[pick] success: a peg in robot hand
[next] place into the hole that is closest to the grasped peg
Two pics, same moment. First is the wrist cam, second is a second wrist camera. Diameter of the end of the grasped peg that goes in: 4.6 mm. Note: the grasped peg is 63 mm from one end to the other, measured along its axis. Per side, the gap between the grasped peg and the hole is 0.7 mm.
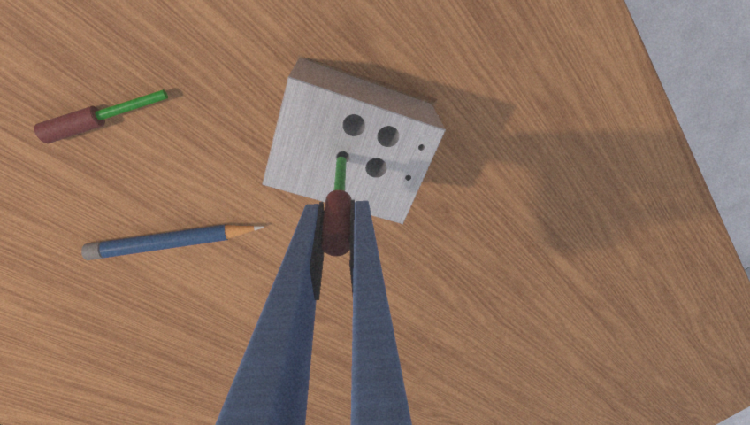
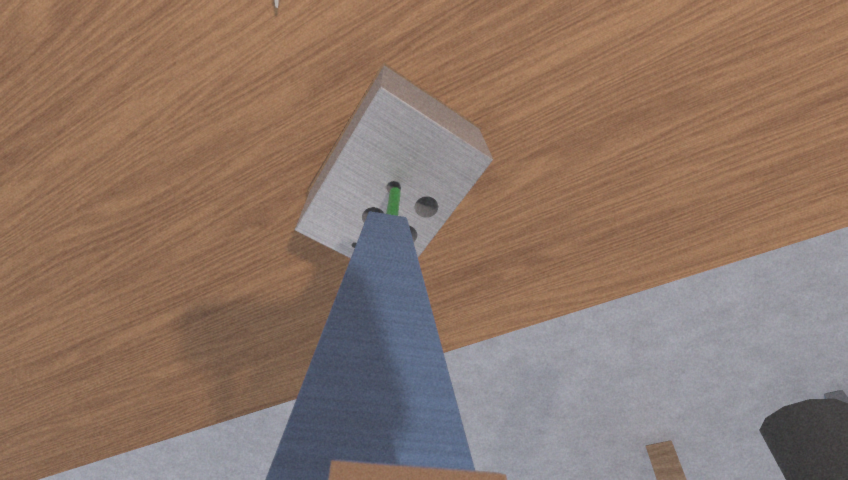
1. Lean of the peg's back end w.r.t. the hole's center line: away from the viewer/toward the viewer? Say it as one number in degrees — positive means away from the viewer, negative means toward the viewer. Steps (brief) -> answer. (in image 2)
Leading end at [395, 192]
10 mm back along its center line: [393, 202]
If it were straight, that would be at [394, 203]
The difference has a component of 0.2 px toward the viewer
At about 2.28 px/mm, that's 0.2 / 2.28 = 0.1 mm
Its back end leans asin(0.1 / 10) = 1° that way, so its leading end points away from the viewer
Answer: -1
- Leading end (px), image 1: [341, 161]
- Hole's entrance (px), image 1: [343, 157]
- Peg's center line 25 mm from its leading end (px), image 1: [339, 188]
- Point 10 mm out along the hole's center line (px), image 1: [342, 166]
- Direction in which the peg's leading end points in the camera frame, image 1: [-0.04, -0.55, 0.83]
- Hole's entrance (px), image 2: [393, 188]
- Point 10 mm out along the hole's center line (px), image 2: [393, 198]
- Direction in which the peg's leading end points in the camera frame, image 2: [0.00, -0.50, 0.87]
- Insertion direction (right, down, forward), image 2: [-0.04, -0.51, 0.86]
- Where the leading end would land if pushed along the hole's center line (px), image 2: [395, 187]
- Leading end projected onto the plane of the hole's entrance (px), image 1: [341, 156]
